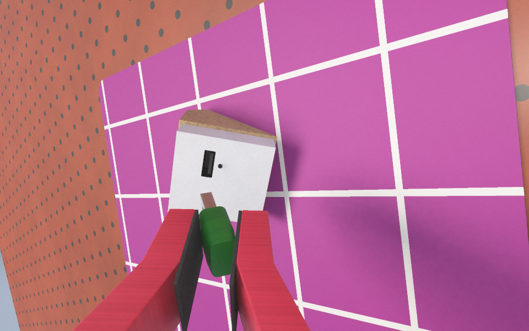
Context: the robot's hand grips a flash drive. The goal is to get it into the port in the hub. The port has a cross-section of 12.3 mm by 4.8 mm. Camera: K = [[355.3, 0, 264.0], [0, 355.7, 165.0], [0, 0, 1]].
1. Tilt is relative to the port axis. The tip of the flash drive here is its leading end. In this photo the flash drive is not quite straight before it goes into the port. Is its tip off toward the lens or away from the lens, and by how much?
Toward the lens, 6.7°

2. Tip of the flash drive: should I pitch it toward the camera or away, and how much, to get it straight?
Away, 6.7°

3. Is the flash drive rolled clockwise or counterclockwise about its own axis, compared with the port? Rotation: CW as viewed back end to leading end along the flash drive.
counterclockwise

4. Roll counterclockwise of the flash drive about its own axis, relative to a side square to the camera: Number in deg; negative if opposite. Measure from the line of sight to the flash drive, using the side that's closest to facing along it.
-11.3

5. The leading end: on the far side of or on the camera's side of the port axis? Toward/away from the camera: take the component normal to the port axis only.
far side

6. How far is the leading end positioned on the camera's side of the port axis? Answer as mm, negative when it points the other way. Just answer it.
-8.2

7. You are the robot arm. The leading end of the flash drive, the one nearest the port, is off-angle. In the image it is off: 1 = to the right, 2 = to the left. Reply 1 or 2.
2
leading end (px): [206, 205]
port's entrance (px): [208, 164]
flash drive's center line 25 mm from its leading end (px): [221, 249]
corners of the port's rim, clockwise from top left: [204, 149], [215, 151], [211, 177], [200, 176]
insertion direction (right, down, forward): [-0.05, -0.33, 0.94]
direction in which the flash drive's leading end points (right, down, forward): [-0.32, -0.49, 0.81]
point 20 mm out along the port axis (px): [203, 181]
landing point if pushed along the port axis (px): [211, 183]
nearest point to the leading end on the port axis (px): [202, 183]
